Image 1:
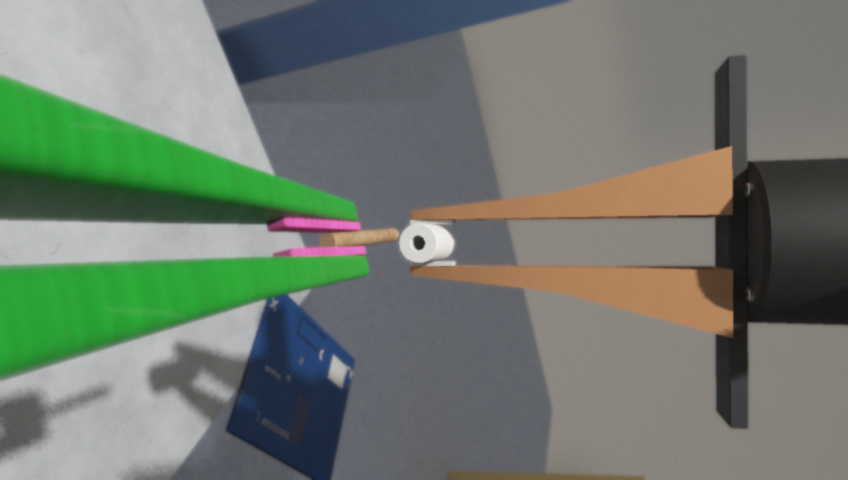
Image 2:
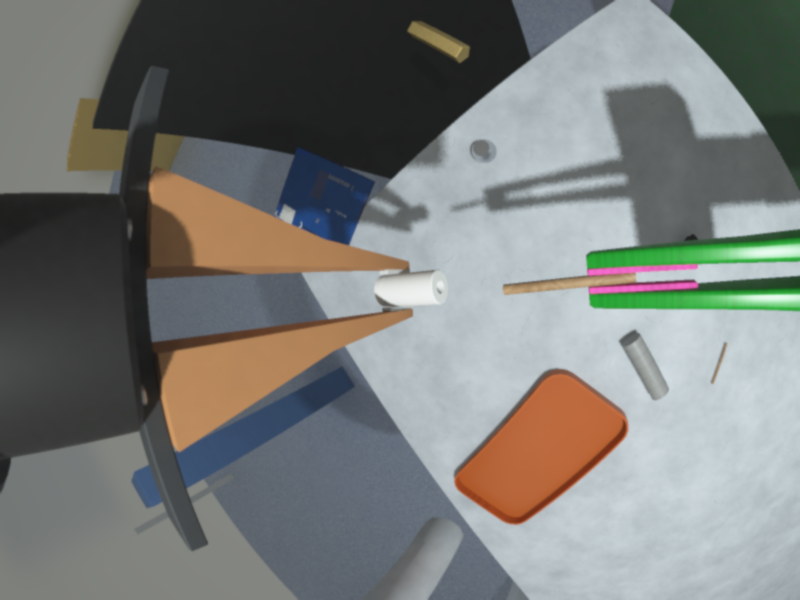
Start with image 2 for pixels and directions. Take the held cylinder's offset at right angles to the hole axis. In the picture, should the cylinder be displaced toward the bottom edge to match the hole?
No
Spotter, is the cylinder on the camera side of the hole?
No
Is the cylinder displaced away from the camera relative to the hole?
Yes
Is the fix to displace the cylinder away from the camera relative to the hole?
No
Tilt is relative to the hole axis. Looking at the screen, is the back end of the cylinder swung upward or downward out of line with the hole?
upward
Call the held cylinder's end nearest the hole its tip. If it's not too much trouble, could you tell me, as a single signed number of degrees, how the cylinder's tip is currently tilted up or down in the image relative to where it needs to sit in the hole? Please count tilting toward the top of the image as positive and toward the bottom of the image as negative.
-2.5°
